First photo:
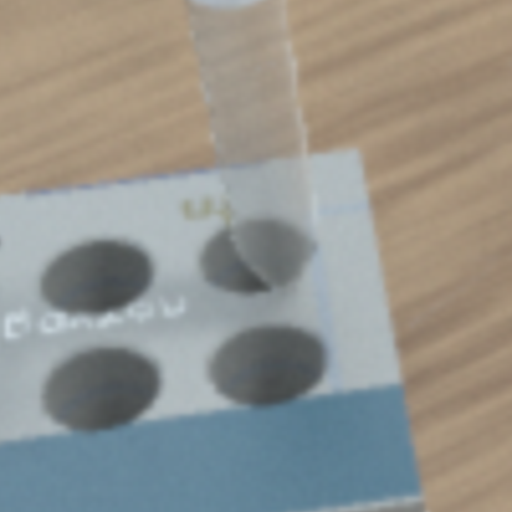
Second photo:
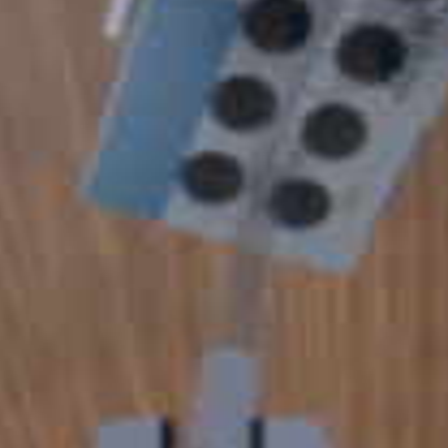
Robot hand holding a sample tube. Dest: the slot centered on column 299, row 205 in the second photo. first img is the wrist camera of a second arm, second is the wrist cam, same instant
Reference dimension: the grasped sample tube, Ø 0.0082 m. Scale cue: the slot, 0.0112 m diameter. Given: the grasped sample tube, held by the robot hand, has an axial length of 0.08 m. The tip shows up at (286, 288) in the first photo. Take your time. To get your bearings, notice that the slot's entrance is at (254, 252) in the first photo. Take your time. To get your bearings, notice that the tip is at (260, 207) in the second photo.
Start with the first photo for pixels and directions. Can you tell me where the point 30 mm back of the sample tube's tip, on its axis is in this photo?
(246, 64)

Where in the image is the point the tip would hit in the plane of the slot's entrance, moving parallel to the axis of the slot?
(286, 290)

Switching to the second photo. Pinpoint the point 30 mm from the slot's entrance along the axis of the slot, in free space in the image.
(302, 326)

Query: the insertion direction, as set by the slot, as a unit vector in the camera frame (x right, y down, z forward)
[0.05, -0.61, 0.79]

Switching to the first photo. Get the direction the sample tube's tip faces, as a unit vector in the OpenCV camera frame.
[-0.01, 0.61, 0.79]

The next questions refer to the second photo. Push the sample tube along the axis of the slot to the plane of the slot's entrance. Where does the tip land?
(260, 206)

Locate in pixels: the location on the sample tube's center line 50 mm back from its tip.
(222, 418)

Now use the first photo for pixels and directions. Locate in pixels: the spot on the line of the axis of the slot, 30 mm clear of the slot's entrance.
(210, 7)

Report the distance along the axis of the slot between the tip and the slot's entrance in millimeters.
0.3 mm

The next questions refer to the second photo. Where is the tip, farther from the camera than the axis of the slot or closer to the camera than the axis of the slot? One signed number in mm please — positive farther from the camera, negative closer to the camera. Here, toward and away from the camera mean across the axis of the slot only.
0.3

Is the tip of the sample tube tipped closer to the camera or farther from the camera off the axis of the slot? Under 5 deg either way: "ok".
ok

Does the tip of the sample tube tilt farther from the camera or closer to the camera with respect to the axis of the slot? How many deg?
Farther, 2 deg

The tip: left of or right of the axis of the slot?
Left

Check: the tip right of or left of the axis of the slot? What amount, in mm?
Left, 6.8 mm

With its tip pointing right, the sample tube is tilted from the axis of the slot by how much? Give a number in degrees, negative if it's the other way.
5
